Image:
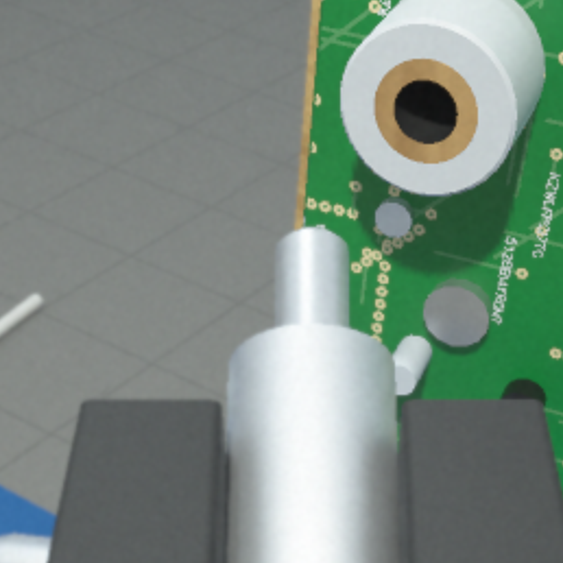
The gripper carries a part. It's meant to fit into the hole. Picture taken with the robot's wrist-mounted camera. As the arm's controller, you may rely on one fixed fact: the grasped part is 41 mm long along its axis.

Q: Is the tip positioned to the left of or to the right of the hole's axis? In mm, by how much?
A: Right, 0.1 mm
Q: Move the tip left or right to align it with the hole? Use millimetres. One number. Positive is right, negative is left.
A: -0.1
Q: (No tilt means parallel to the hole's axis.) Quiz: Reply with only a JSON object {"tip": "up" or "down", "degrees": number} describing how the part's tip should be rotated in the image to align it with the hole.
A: {"tip": "down", "degrees": 27}
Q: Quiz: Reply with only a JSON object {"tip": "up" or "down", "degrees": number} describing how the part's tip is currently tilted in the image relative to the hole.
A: {"tip": "up", "degrees": 27}
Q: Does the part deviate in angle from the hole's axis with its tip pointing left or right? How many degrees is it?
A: Left, 18 degrees
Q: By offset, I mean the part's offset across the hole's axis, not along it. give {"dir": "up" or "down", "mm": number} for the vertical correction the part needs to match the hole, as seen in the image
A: {"dir": "down", "mm": 2.0}
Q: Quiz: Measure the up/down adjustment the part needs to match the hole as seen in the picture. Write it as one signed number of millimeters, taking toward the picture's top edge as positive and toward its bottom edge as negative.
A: -2.0 mm
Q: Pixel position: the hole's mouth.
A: [425, 112]
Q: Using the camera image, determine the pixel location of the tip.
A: [312, 242]
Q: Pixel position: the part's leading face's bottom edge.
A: [312, 257]
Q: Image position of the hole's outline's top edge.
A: [427, 79]
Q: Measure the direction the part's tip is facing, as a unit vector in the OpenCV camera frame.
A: [0.00, -0.91, 0.41]
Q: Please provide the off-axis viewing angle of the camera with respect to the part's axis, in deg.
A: 54 degrees
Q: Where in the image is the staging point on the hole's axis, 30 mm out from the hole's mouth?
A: [315, 260]
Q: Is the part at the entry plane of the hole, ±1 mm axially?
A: No
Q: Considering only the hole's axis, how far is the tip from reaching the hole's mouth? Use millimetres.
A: 31.0 mm
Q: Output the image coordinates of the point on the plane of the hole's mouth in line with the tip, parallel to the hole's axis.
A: [427, 91]
